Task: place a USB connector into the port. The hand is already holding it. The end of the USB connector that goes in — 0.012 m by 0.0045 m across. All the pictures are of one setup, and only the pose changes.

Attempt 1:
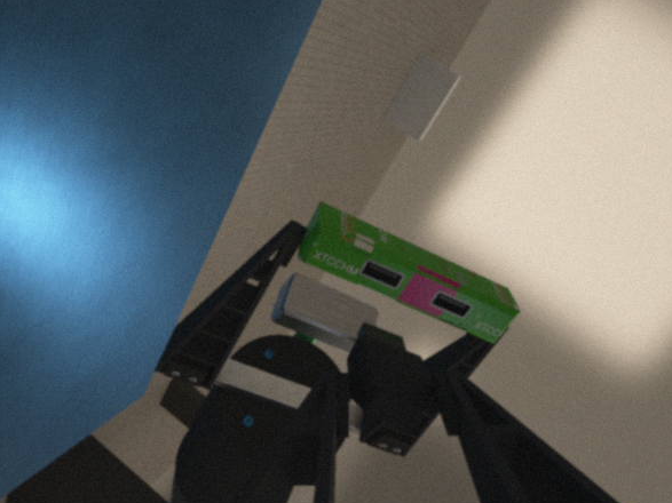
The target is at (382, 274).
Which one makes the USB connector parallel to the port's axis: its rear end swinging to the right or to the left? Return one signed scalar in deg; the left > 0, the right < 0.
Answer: 3.3
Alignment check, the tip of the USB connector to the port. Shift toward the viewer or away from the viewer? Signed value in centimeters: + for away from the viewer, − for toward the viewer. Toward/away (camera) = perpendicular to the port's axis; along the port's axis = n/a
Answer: -0.47
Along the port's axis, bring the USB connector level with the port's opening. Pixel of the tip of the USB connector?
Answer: (375, 288)

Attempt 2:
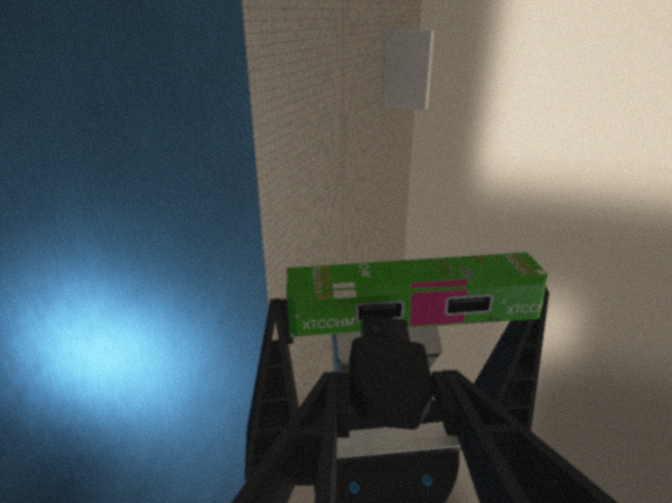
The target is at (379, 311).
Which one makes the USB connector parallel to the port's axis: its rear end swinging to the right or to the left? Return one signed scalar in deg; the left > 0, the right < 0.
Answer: -5.8
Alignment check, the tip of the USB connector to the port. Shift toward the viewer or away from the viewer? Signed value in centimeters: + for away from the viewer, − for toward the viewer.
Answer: 0.00
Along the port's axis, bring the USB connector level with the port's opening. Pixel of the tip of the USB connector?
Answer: (379, 311)

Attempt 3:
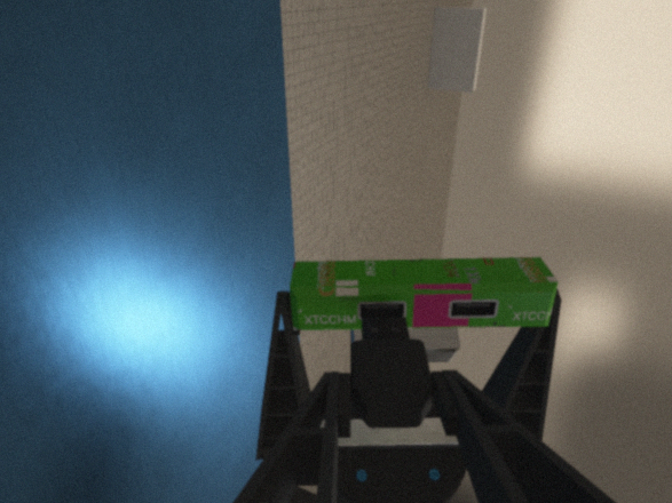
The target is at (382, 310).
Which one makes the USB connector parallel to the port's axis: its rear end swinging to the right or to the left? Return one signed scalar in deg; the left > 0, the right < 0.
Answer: 0.0
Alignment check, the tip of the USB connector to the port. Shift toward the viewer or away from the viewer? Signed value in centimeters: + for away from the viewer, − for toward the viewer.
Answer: 0.00
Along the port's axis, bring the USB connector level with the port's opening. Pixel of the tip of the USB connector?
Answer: (382, 310)

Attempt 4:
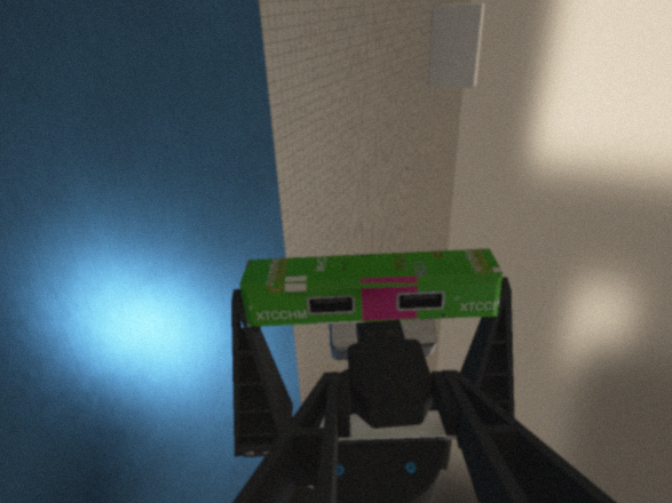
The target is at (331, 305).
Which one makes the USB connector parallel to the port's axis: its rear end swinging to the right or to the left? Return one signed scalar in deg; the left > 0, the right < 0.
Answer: 3.6
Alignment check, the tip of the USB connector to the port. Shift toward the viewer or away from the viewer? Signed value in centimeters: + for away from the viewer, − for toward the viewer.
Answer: -0.14
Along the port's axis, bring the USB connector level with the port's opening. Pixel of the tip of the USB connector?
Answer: (376, 307)
